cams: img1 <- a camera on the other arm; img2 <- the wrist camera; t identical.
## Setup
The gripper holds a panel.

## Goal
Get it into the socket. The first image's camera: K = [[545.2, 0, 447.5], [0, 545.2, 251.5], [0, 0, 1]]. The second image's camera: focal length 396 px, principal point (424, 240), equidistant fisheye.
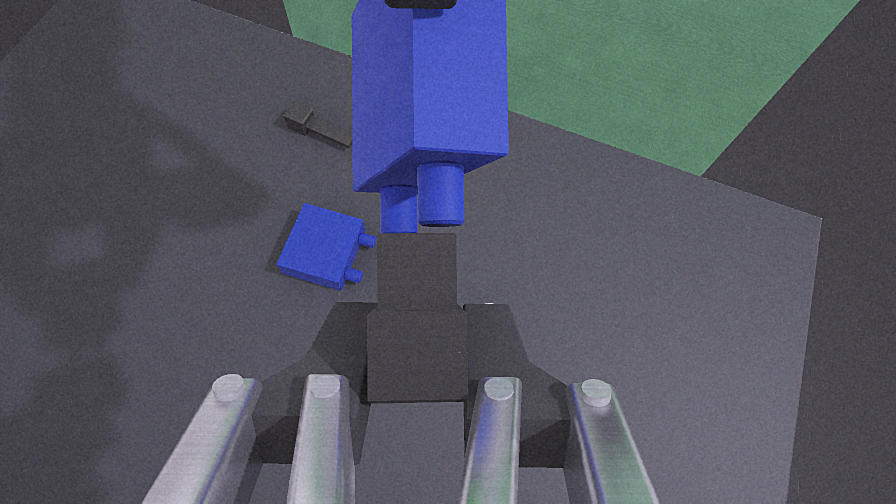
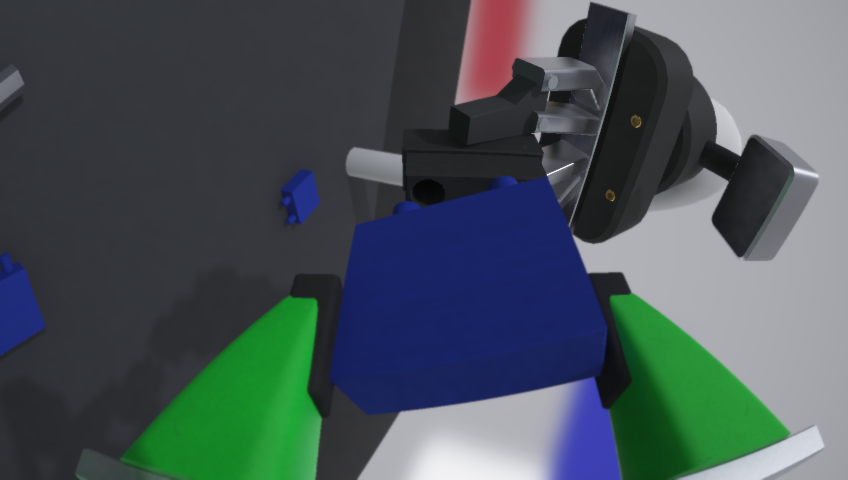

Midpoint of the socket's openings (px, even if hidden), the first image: (418, 240)
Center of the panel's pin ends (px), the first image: (417, 230)
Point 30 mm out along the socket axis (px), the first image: (417, 90)
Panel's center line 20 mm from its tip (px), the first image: (416, 136)
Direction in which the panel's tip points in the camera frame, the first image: [0.01, 1.00, -0.04]
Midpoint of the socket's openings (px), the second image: (476, 195)
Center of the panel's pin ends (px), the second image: (454, 199)
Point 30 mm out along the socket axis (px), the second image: (490, 270)
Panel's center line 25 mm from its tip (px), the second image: (460, 262)
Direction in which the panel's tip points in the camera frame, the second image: [0.00, -0.66, 0.75]
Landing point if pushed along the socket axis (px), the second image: (454, 195)
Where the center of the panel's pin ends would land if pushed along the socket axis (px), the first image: (418, 242)

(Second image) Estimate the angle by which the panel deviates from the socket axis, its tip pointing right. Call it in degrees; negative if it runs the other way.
0

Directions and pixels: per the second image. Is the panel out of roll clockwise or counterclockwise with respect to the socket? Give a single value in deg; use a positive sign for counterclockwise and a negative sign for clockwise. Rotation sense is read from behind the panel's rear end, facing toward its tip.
19

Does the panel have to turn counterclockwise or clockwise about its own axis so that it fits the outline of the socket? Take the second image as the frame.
Clockwise

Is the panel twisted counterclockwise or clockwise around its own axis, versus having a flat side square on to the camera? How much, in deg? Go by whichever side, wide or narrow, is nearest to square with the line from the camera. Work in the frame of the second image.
10° counterclockwise

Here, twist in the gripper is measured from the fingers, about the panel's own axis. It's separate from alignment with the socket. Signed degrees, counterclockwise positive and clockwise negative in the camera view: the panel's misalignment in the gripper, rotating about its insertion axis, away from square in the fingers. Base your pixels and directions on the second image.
18°

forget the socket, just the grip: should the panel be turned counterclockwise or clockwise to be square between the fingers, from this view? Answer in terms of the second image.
clockwise
